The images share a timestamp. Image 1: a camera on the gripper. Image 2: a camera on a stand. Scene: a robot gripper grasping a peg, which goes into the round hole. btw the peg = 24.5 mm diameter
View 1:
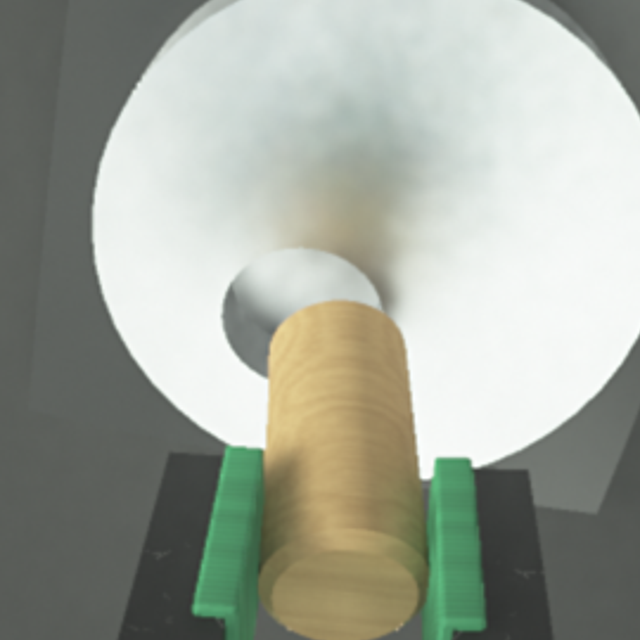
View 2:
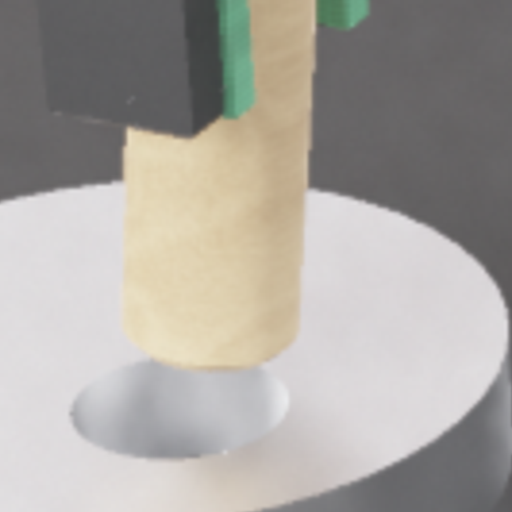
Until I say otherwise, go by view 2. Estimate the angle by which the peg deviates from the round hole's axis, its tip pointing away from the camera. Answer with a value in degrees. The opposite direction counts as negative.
0
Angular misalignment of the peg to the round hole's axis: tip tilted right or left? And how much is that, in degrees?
Left, 6°
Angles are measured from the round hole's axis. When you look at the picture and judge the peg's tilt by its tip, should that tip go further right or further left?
The tip should go further right.
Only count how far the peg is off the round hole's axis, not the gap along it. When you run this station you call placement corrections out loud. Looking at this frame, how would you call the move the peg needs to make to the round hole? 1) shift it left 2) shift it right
1
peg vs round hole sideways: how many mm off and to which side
5.0 mm, right
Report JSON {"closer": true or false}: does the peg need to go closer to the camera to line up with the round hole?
{"closer": true}
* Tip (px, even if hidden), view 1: x=338, y=349
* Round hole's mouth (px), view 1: x=301, y=320
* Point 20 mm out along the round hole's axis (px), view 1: x=293, y=380
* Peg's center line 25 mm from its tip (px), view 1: x=341, y=441
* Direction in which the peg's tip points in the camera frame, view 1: [0.03, -0.44, 0.90]
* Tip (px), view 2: x=210, y=337
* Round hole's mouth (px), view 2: x=179, y=406
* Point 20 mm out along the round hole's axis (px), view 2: x=168, y=275
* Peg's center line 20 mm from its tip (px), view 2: x=215, y=204
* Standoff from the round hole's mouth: 7.4 mm
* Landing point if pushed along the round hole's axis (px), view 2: x=213, y=385
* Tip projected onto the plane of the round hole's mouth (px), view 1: x=339, y=328
